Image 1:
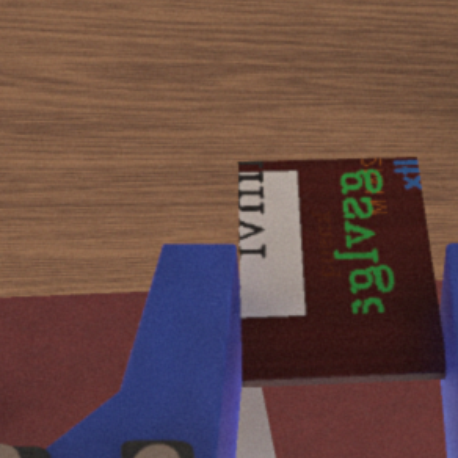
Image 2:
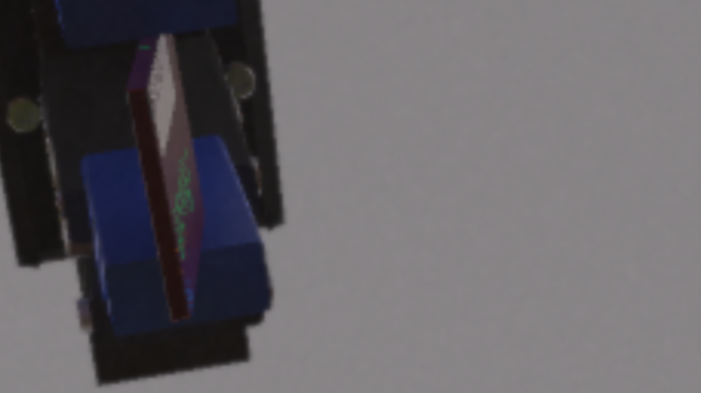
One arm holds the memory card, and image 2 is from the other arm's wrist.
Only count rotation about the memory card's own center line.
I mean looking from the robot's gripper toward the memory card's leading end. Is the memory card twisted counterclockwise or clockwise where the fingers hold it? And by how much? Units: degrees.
Clockwise, 3°
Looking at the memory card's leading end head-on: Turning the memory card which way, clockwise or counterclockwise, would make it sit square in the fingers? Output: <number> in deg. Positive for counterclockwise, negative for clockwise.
-3
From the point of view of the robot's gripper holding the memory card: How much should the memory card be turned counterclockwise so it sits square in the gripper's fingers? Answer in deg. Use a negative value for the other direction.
+3
